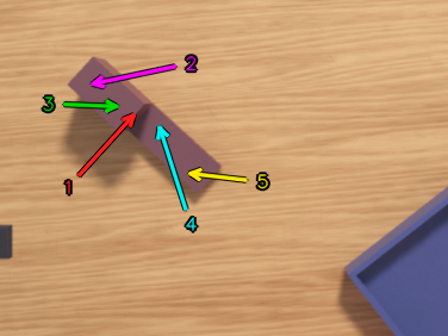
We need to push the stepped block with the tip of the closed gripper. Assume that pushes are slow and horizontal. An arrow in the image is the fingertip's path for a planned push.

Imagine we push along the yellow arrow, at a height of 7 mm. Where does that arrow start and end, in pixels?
From (245, 179) to (190, 173)

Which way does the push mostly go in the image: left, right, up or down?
left

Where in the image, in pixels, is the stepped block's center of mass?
(127, 107)

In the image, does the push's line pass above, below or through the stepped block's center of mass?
Below it

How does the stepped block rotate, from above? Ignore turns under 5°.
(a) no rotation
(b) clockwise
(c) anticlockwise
b
